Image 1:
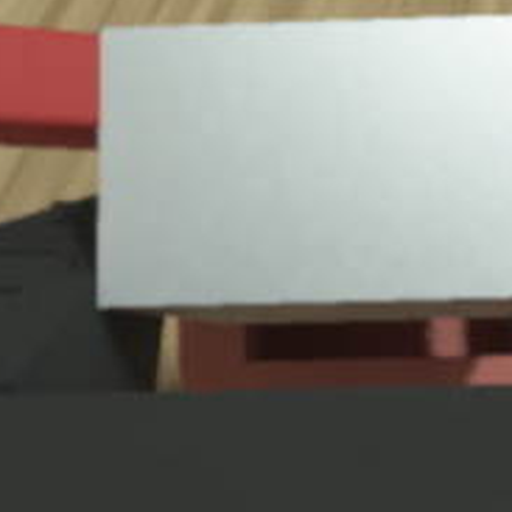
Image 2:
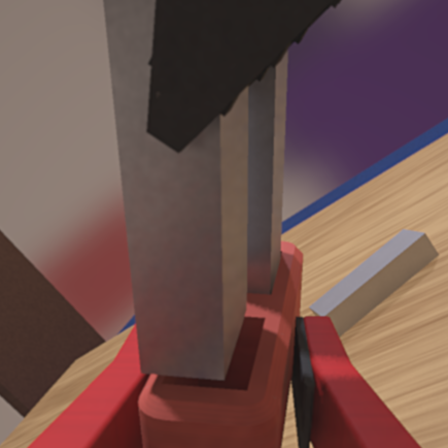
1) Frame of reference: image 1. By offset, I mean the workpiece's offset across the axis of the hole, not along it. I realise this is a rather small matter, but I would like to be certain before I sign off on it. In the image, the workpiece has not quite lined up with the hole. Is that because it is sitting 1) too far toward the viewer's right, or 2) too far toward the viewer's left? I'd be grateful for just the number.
2
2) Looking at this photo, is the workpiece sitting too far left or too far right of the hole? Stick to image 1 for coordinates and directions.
It's sitting too far left.
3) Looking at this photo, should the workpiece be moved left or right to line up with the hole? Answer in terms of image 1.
It should be moved right.
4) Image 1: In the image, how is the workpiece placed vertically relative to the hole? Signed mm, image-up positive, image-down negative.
+3.1 mm
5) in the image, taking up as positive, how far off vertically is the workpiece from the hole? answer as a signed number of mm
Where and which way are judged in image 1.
+3.1 mm
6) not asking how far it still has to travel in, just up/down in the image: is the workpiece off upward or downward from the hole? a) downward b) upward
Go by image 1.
b
